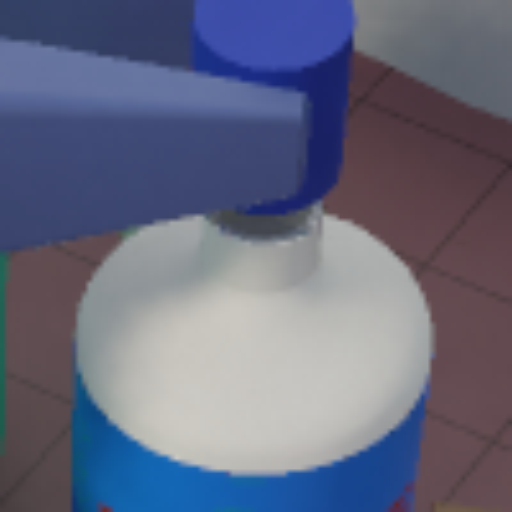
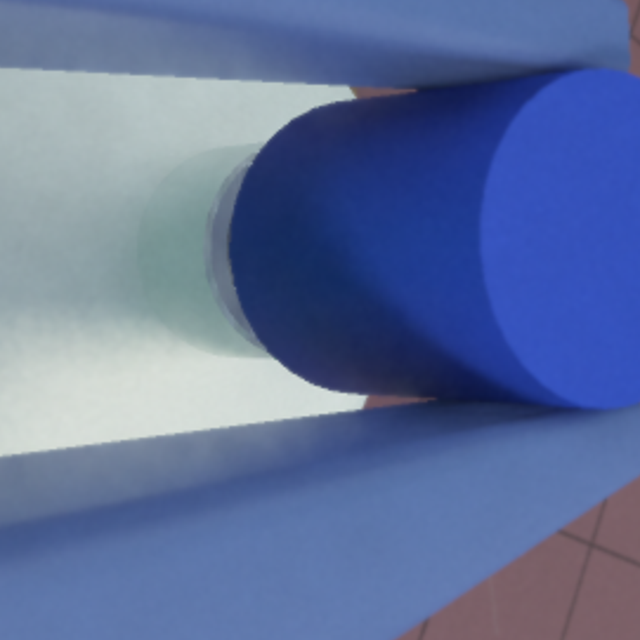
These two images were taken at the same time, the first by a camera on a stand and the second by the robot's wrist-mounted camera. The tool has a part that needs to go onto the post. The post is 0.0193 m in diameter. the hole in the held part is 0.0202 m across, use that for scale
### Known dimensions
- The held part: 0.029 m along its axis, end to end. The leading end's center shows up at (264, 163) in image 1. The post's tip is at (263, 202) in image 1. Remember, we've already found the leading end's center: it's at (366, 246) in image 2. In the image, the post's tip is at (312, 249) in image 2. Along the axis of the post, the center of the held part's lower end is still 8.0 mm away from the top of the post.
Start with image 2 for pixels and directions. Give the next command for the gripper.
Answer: It's lined up and straight, so push it straight on.
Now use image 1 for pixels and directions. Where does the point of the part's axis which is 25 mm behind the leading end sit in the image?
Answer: (272, 36)
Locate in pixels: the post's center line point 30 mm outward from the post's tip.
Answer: (275, 52)
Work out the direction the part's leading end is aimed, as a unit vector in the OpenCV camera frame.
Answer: [0.03, 0.55, 0.83]
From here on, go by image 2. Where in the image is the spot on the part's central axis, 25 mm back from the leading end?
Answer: (578, 239)
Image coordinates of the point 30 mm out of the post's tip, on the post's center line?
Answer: (555, 239)
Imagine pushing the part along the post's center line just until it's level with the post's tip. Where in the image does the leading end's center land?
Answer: (307, 249)
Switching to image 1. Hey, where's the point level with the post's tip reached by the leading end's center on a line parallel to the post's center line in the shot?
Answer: (261, 202)
